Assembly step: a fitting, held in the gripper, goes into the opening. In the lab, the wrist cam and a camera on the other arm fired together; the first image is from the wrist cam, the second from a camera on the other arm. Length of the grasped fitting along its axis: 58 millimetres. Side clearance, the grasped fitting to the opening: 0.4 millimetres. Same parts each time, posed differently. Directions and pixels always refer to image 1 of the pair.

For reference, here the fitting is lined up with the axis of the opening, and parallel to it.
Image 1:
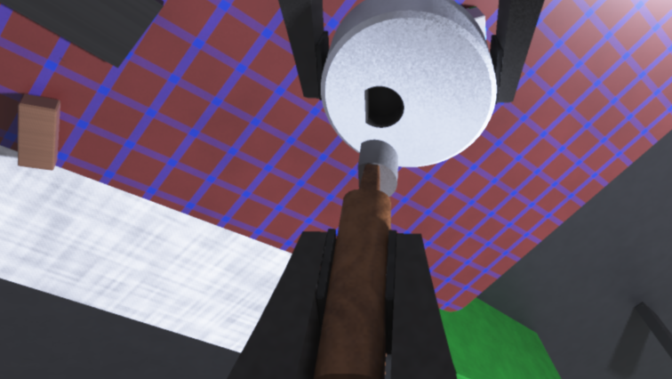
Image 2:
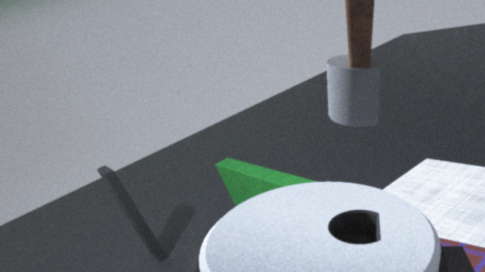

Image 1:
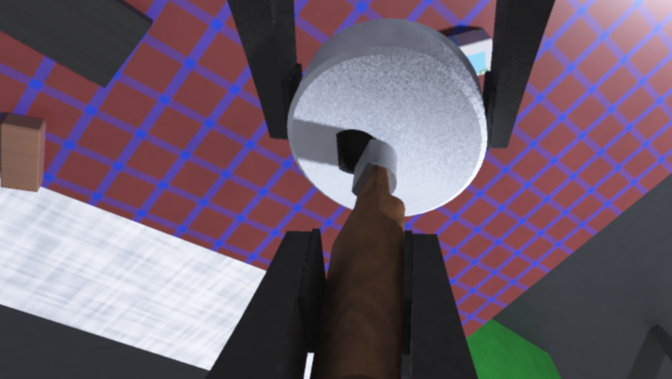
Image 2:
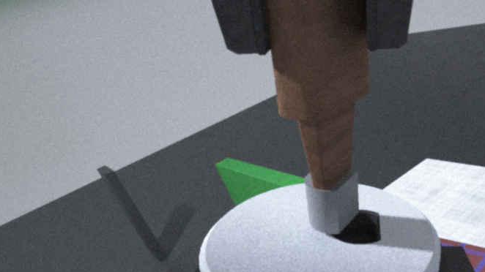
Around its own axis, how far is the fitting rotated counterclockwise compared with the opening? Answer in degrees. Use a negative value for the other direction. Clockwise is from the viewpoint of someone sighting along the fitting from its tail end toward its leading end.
-26
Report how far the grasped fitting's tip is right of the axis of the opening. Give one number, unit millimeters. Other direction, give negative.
4
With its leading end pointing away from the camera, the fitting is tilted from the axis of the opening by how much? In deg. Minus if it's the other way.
-1
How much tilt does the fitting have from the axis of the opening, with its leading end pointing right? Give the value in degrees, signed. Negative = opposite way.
-2
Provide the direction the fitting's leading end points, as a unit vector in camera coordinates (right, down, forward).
[0.01, -0.63, 0.78]

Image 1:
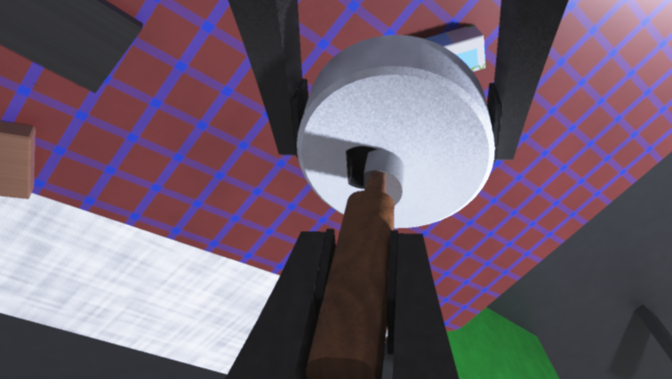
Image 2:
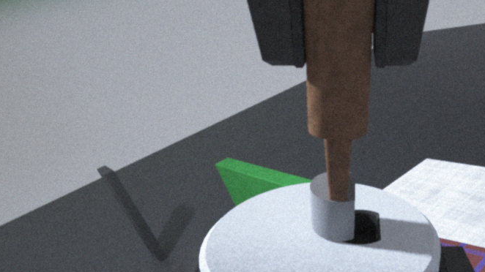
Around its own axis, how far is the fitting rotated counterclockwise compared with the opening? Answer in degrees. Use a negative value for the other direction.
0
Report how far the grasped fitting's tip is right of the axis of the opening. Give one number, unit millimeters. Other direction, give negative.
4
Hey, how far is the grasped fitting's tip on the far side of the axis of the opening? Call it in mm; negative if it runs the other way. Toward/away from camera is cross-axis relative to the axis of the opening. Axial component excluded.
-1
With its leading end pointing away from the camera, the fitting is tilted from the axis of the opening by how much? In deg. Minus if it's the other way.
5
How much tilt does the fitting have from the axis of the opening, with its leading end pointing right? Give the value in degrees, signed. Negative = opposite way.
3
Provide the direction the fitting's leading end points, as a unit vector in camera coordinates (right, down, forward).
[0.05, -0.56, 0.83]

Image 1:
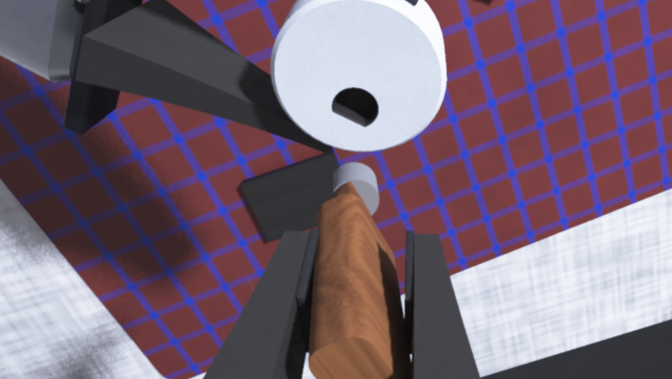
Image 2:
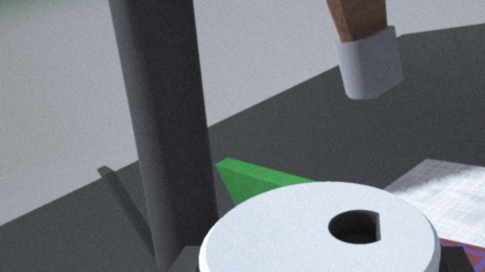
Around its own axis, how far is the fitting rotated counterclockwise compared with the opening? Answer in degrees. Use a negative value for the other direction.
-36
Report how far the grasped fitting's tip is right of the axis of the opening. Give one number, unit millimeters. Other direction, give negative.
2
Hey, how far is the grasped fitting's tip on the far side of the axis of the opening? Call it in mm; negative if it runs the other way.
4
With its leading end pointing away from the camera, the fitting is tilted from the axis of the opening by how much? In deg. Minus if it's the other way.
12
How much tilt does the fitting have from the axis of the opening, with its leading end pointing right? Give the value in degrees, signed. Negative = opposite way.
-5
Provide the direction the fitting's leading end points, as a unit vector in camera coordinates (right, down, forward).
[-0.12, -0.47, 0.87]

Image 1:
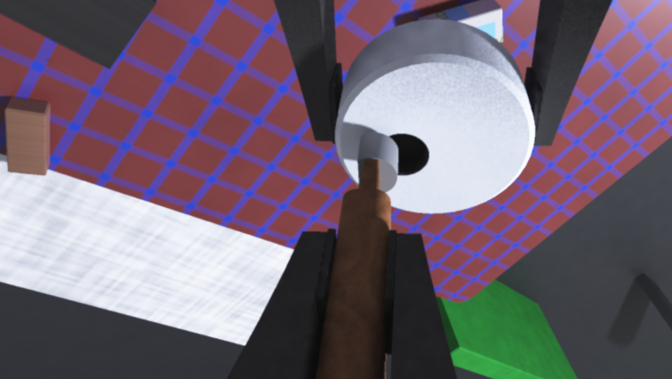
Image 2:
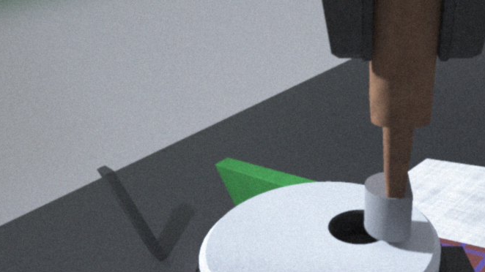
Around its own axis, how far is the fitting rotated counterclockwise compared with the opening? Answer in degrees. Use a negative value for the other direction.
0
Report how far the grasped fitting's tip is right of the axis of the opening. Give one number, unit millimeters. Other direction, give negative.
-6
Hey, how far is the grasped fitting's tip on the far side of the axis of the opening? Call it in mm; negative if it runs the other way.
-2
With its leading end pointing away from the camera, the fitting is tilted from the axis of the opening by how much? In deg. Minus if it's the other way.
0
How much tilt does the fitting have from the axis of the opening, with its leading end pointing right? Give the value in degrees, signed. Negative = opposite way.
0
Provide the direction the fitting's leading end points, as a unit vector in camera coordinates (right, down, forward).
[0.01, -0.68, 0.73]

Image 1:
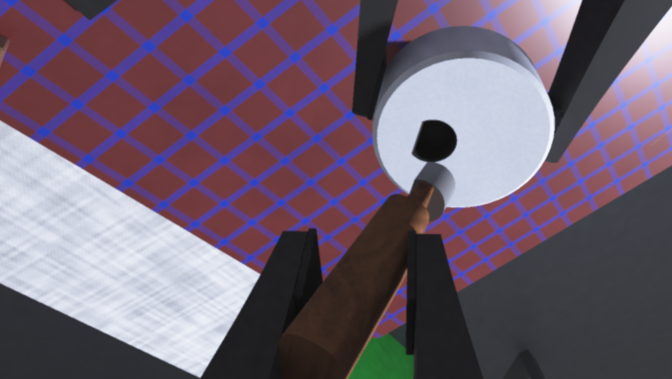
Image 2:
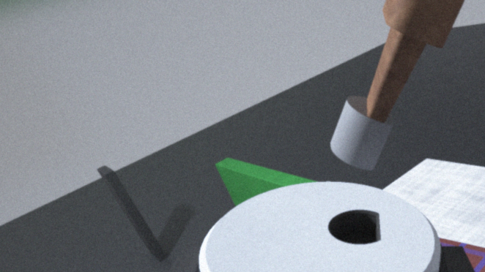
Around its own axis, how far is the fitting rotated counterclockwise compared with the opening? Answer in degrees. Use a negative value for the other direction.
0
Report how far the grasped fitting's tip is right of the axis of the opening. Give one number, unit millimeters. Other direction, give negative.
0
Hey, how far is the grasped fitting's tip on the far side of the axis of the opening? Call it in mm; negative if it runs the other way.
2
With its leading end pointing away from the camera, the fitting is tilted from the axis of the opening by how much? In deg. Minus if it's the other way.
8
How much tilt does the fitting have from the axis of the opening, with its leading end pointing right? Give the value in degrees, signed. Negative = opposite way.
19
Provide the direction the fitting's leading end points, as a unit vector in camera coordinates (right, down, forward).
[0.34, -0.47, 0.81]
